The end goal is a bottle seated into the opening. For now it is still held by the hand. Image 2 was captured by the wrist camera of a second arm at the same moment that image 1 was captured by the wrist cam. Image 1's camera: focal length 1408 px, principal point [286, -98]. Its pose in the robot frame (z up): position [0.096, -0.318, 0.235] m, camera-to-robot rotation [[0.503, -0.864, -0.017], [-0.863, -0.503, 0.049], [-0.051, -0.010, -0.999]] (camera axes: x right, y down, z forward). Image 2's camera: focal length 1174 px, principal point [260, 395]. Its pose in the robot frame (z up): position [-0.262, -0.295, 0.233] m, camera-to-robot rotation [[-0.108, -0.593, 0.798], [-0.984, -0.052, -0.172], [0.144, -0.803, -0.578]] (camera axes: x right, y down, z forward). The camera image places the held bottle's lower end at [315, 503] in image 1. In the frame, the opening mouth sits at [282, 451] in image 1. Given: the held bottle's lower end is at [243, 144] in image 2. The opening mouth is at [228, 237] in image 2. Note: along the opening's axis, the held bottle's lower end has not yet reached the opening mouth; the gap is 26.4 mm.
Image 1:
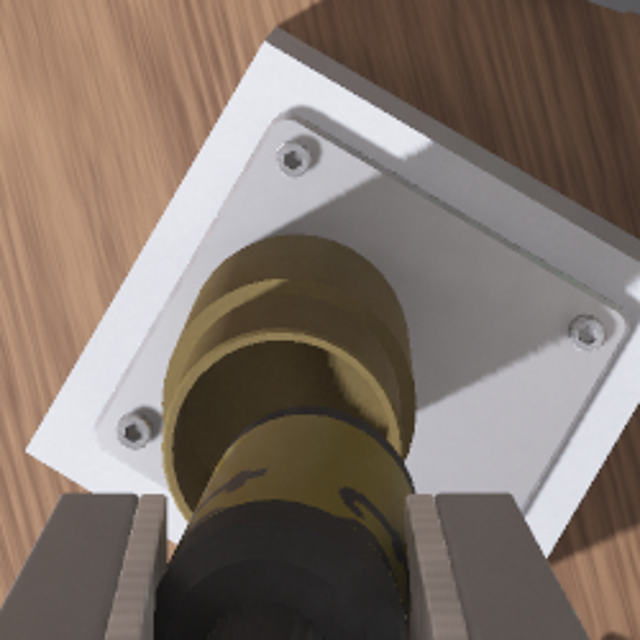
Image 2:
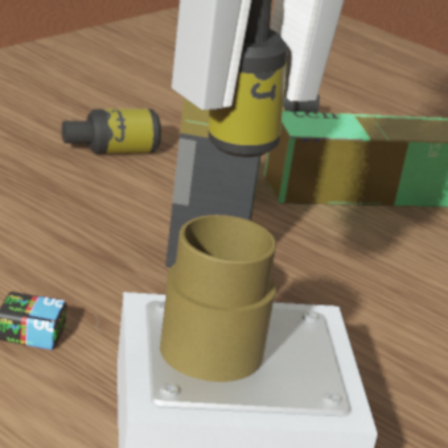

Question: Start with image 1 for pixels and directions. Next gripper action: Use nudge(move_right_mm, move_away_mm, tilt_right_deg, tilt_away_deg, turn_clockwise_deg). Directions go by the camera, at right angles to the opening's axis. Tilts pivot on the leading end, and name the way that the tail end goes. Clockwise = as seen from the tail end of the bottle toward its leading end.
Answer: nudge(-4.1, 5.4, 5, 0, 0)
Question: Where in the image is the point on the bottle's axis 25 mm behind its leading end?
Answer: [279, 627]
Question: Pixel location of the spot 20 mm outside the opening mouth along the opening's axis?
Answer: [271, 525]
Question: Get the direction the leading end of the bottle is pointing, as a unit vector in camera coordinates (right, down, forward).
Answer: [0.14, 0.03, 0.99]
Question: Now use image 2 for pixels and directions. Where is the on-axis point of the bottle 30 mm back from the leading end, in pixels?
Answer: [250, 40]
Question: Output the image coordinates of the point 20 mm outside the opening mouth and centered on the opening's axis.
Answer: [237, 174]
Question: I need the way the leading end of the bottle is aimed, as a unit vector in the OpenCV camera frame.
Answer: [-0.06, 0.79, 0.61]
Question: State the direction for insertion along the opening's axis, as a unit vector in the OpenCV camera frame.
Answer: [-0.14, 0.80, 0.58]
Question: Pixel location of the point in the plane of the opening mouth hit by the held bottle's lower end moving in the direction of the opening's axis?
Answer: [231, 227]
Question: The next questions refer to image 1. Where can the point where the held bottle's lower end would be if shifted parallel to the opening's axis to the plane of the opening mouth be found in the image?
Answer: [322, 409]
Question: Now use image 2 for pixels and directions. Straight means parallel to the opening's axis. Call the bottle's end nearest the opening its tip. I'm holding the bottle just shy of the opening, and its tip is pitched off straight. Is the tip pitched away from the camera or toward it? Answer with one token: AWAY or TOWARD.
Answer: AWAY
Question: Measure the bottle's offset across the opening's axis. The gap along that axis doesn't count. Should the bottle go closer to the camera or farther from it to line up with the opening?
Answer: Closer
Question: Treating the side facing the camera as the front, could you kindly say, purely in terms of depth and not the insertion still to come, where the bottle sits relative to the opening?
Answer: Behind it
